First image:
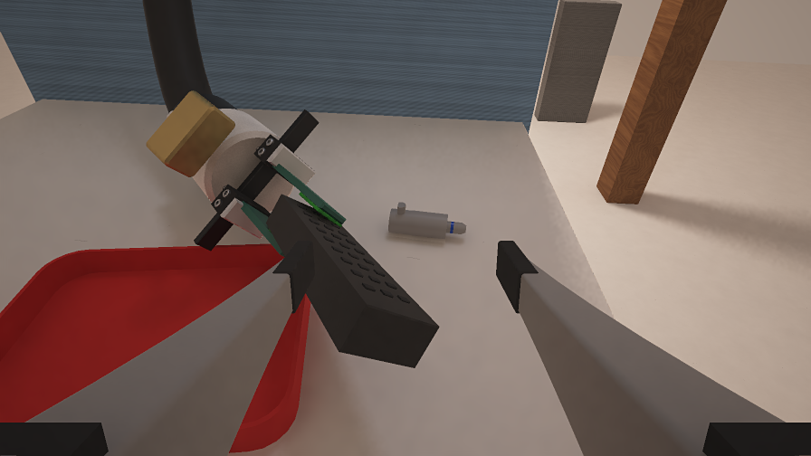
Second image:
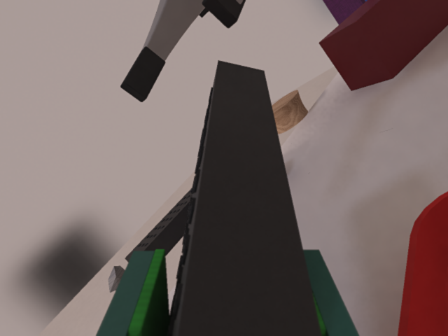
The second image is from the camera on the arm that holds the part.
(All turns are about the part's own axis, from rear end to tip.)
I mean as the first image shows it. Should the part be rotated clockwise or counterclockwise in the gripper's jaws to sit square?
Clockwise
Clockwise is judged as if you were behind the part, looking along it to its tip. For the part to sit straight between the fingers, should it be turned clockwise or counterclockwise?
Counterclockwise
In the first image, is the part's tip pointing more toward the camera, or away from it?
Toward
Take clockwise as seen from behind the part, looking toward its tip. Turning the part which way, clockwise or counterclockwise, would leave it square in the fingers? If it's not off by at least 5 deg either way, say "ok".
Counterclockwise
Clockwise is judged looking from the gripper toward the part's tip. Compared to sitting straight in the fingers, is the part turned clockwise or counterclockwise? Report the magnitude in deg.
13 deg clockwise
